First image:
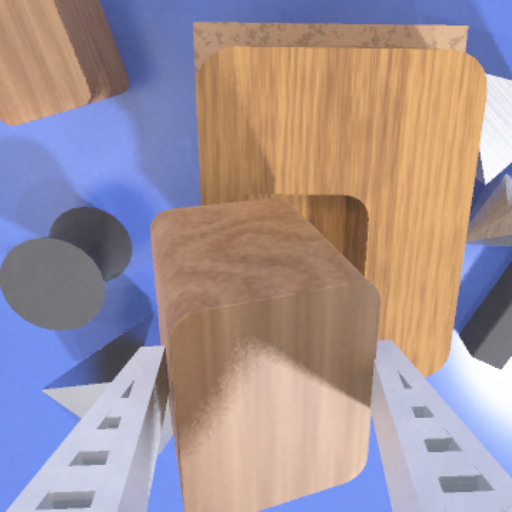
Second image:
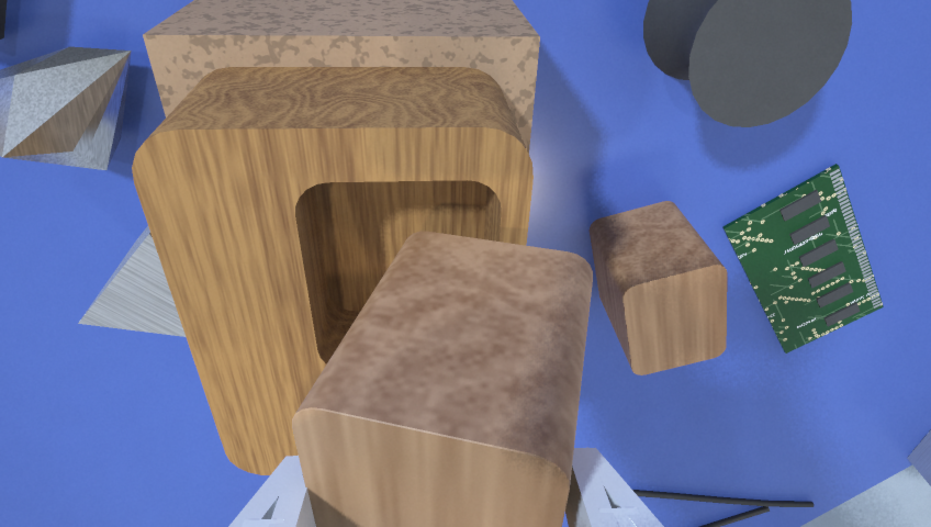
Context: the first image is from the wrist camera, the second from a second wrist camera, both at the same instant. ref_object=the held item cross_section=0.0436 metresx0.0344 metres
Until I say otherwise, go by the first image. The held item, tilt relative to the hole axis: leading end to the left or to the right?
left
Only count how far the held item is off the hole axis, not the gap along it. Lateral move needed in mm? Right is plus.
17.2 mm
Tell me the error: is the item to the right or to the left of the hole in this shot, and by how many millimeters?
To the left, 17.2 millimeters
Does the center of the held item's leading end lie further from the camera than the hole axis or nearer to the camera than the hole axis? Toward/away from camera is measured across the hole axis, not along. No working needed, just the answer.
nearer
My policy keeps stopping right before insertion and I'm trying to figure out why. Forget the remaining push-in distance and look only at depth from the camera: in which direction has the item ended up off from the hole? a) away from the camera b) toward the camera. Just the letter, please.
b
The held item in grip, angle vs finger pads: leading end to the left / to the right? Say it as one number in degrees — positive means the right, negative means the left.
-16
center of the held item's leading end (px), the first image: (227, 284)
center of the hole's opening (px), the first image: (294, 276)
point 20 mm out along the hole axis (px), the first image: (296, 317)
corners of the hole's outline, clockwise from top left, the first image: (222, 193), (370, 195), (359, 350), (226, 348)
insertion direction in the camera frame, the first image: [0.00, -0.31, 0.95]
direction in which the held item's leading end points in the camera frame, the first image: [-0.33, -0.31, 0.89]
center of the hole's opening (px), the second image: (403, 286)
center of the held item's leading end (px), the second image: (491, 335)
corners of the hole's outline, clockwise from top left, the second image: (289, 183), (503, 179), (490, 365), (321, 372)
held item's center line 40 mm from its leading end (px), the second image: (432, 520)
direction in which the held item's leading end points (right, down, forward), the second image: [0.24, -0.54, 0.81]
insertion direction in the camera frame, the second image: [-0.09, -0.57, 0.81]
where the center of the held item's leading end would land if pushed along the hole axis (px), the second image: (484, 297)
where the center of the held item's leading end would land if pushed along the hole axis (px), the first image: (232, 263)
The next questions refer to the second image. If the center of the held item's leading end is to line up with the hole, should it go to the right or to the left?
left
